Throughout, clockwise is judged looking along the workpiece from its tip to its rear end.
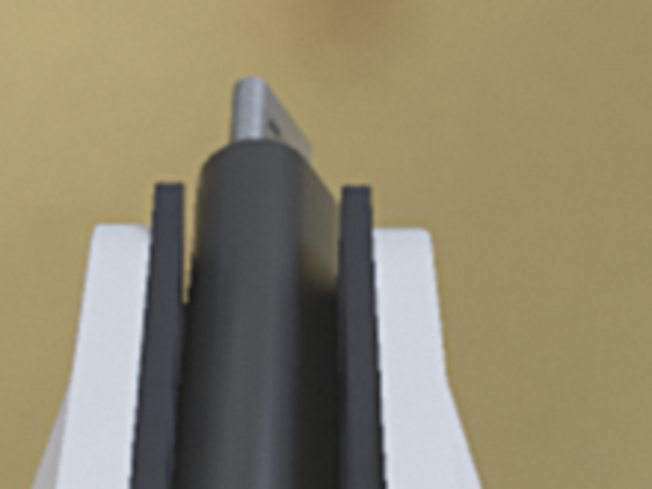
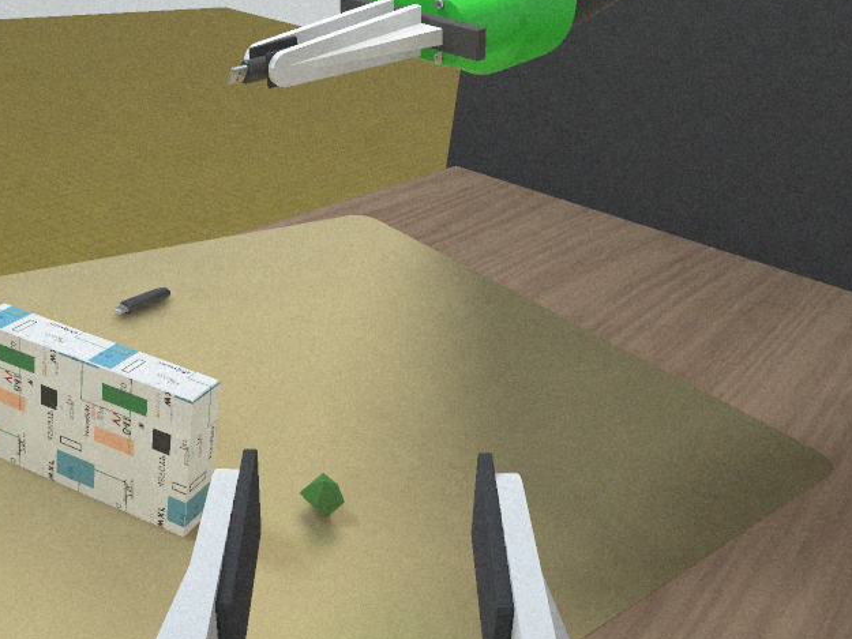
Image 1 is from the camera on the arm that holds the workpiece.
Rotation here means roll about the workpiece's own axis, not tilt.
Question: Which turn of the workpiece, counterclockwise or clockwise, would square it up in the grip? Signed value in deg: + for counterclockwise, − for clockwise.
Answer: +30.8

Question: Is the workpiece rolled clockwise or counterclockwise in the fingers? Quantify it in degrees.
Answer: 30.8 degrees clockwise

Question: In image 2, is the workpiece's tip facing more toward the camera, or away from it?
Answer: toward
